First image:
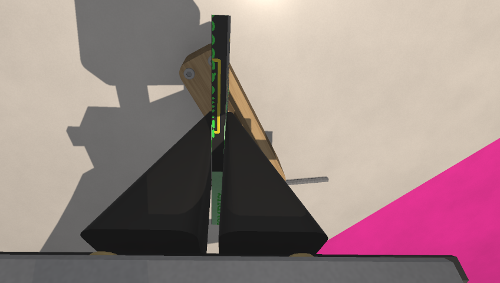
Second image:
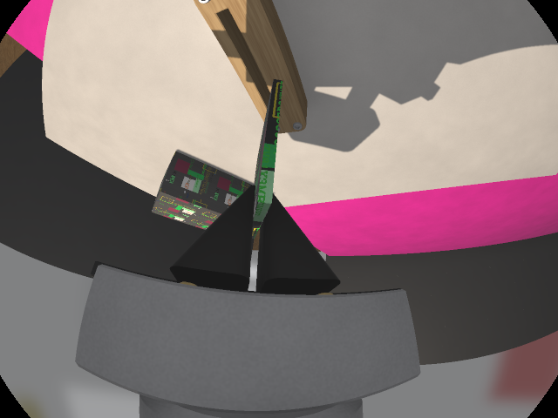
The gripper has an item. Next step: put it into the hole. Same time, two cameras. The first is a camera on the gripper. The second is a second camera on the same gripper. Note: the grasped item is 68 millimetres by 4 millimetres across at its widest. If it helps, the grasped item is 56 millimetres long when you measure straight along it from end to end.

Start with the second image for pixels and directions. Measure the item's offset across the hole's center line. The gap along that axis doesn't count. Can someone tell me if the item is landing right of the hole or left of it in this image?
It's landing right of it.
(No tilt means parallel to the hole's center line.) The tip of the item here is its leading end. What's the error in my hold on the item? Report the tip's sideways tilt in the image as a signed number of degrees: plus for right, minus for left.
-4°
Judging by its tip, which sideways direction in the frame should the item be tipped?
Right
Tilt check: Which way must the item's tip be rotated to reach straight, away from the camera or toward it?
The tip must be rotated 2° away from the camera.
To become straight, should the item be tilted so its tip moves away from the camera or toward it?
It should be tilted so its tip moves away from the camera.
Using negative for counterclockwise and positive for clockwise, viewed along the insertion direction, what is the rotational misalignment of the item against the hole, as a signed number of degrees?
+29°
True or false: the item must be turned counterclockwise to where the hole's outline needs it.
True
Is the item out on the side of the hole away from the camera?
Yes
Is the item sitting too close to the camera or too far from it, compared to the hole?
Too far
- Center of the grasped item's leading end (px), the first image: [224, 91]
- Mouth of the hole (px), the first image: [245, 130]
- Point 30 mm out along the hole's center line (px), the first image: [250, 157]
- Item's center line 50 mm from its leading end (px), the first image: [219, 132]
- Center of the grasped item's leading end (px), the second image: [266, 127]
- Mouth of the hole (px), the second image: [253, 70]
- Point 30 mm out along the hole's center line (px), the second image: [238, 106]
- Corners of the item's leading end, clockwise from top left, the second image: [273, 78], [282, 80], [263, 158], [257, 158]
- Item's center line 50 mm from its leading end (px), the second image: [256, 214]
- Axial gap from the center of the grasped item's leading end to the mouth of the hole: 12.4 mm
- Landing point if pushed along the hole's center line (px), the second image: [270, 113]
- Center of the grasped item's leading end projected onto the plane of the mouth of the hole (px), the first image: [224, 84]
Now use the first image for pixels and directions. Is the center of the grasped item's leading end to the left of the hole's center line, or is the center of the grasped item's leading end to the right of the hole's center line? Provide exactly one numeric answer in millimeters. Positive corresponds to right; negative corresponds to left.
-7.6
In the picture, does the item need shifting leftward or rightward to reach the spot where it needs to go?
It needs shifting rightward.
